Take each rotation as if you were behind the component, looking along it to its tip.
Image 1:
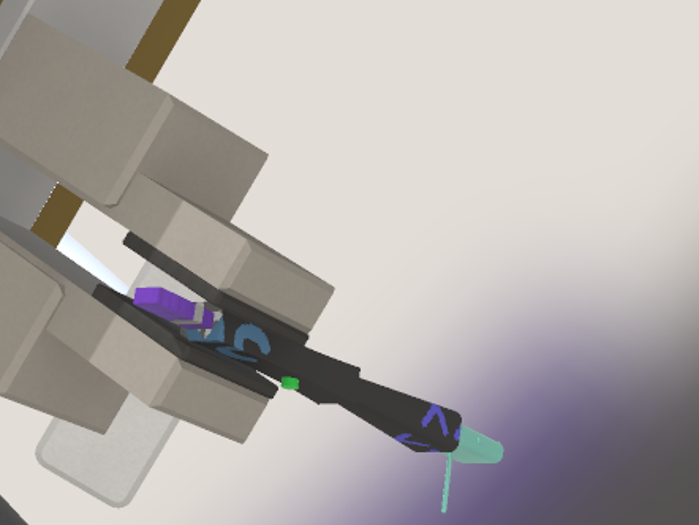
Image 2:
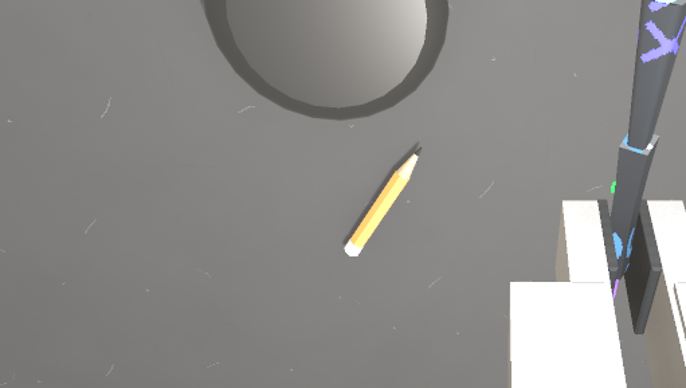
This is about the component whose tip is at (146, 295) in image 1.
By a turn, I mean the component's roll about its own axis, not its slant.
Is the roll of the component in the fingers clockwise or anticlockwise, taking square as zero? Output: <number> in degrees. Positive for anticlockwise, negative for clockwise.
-28.5

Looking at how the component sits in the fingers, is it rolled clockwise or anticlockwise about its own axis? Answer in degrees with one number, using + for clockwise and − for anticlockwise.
+28.5
